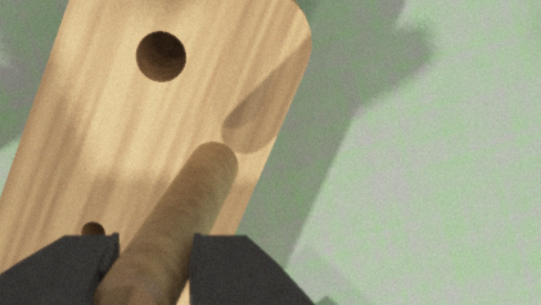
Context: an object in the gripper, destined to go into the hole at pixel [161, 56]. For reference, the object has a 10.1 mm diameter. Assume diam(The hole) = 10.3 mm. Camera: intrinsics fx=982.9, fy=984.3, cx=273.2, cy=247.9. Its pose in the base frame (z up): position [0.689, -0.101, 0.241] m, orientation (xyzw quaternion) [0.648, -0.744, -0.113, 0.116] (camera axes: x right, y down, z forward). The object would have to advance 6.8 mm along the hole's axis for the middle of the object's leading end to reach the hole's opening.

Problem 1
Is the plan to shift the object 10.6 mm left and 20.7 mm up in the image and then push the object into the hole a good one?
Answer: Not yet. Tilt the object's rear end 6° right, pivoting on its leading end. Then make that move, and slide it straight in.

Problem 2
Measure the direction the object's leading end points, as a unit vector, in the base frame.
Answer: [-0.02, -0.10, -0.99]

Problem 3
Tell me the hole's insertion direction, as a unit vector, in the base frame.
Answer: [0.00, 0.00, -1.00]

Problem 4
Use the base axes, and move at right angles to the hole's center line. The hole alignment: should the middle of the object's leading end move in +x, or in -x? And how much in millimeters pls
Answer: +x, 22.0 mm

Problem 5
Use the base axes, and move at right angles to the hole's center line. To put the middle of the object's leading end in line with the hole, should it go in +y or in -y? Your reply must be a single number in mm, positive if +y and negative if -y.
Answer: 7.8
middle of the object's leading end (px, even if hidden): (214, 164)
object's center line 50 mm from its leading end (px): (170, 240)
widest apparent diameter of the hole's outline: 52 px
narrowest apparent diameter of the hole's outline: 50 px
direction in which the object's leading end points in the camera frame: [0.08, -0.31, 0.95]
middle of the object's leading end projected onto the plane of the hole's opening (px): (215, 156)
